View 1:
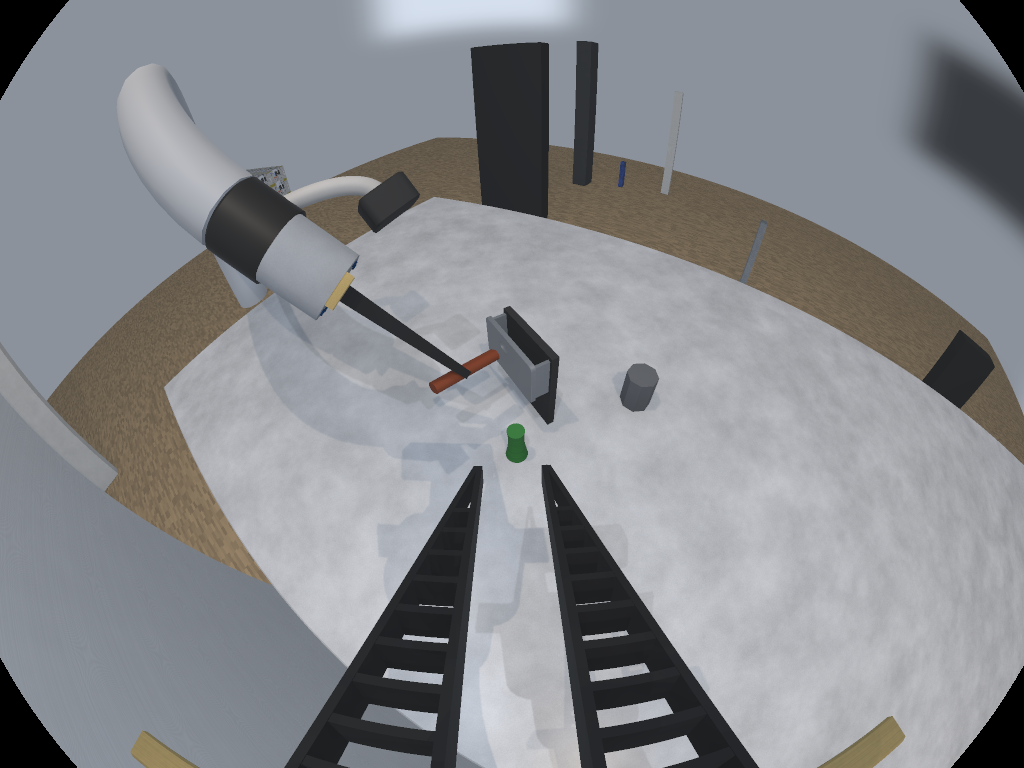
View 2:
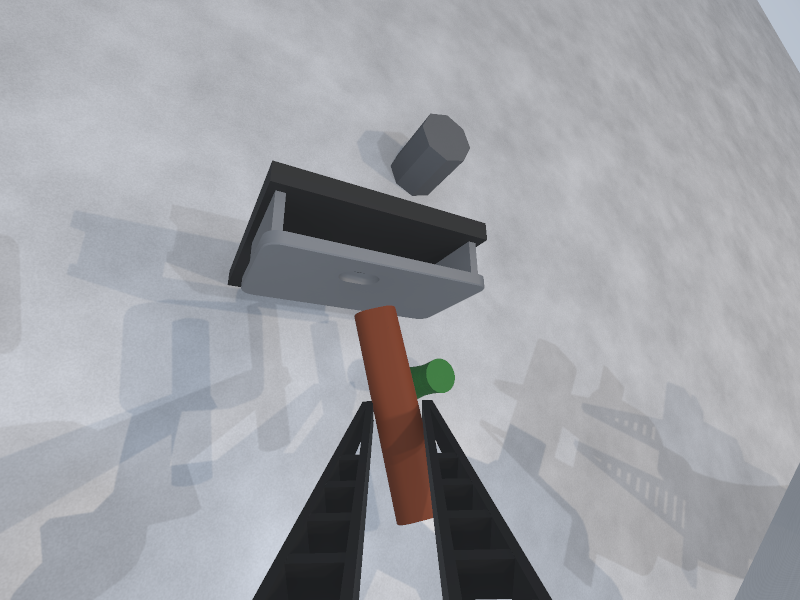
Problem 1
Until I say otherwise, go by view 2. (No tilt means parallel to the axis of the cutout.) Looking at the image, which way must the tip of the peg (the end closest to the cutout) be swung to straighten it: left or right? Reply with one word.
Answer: right

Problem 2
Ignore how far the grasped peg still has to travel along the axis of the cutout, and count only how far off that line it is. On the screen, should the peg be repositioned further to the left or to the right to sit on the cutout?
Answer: It should be repositioned further to the left.

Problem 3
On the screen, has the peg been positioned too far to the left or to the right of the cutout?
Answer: It has been positioned too far to the right.
